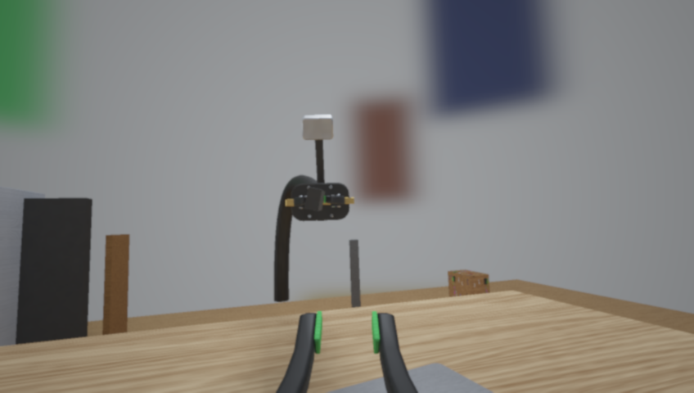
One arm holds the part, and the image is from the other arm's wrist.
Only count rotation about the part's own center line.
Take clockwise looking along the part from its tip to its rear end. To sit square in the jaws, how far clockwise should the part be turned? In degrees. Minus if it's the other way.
-12
